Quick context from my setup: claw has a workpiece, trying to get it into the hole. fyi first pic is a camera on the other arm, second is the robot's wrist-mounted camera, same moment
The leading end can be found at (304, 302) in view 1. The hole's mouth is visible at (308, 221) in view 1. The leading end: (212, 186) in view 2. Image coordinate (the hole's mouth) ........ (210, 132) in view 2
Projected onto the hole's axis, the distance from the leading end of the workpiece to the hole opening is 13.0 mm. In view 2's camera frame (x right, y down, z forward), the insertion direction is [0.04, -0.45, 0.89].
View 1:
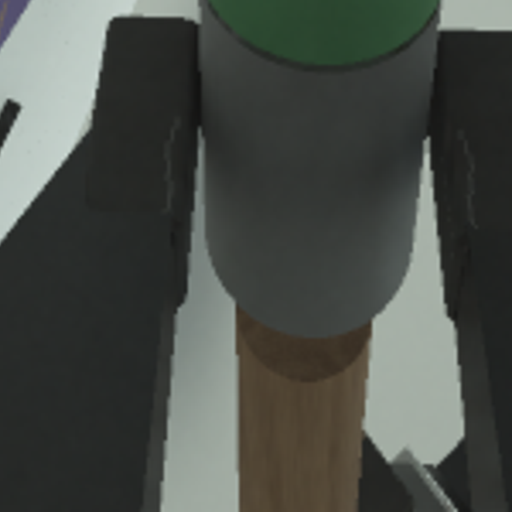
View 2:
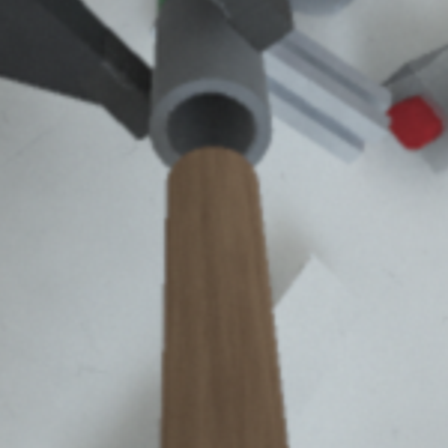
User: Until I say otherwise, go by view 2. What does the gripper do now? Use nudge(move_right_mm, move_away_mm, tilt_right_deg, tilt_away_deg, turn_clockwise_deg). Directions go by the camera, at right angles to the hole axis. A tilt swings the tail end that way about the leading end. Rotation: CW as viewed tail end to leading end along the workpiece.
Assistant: nudge(0.0, -0.1, 0, 0, 0)
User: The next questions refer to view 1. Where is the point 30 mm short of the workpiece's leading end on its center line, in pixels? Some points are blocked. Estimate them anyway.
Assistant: (298, 460)
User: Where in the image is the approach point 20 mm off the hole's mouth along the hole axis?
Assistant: (303, 344)
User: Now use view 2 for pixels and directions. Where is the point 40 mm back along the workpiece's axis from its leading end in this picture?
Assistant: (223, 427)
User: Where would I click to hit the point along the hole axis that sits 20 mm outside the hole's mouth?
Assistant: (213, 218)
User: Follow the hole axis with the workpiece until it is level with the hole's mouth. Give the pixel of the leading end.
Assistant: (210, 132)
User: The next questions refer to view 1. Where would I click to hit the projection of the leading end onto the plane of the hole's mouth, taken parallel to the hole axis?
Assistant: (307, 220)
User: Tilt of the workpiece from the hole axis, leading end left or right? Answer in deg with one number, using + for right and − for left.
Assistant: 0
